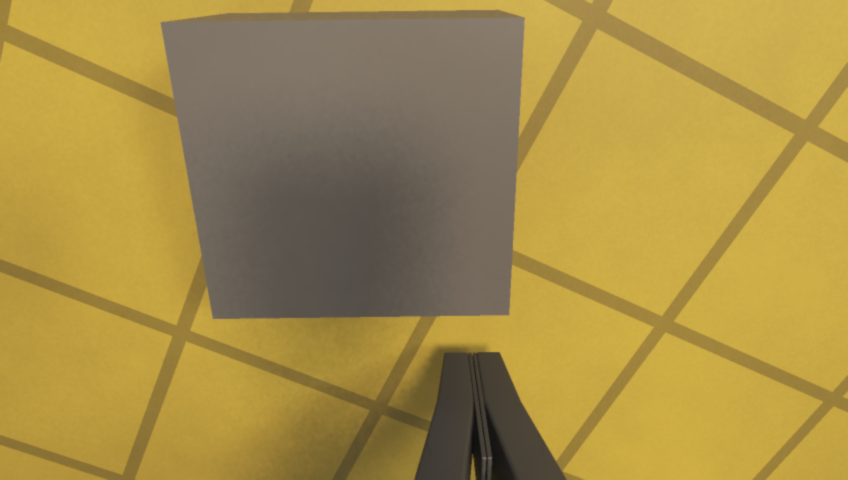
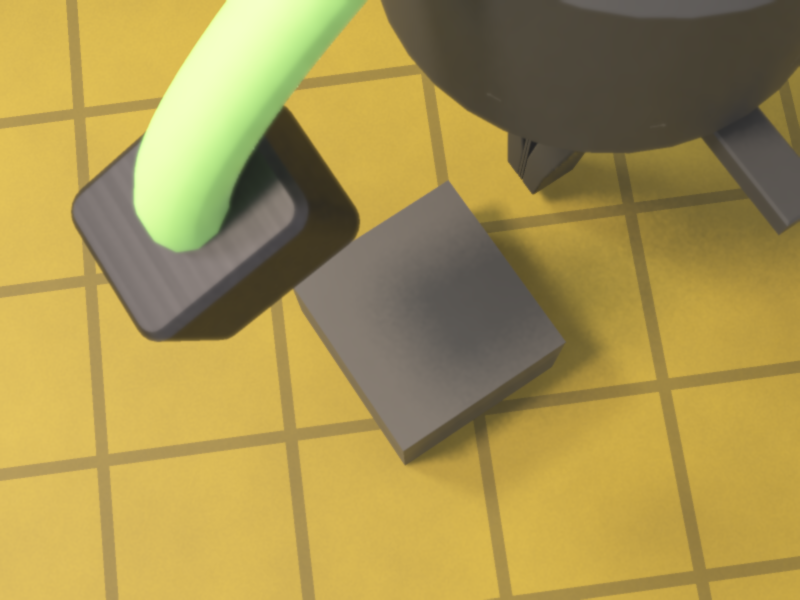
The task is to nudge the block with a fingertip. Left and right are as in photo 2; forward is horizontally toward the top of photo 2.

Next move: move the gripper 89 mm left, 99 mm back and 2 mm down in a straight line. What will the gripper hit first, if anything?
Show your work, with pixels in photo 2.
Path of the gripper's tip: (540, 164) to (199, 537)
Height above the table: 10 mm to 8 mm
After 22 mm, a finger hits the block at (462, 203).
Answer: The block
